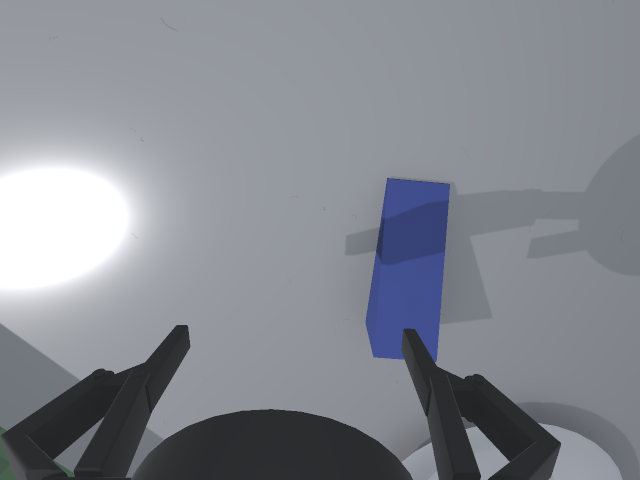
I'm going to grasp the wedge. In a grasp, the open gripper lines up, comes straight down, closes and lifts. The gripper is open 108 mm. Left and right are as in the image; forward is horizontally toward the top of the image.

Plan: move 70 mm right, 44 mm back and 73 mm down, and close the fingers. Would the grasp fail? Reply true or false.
false
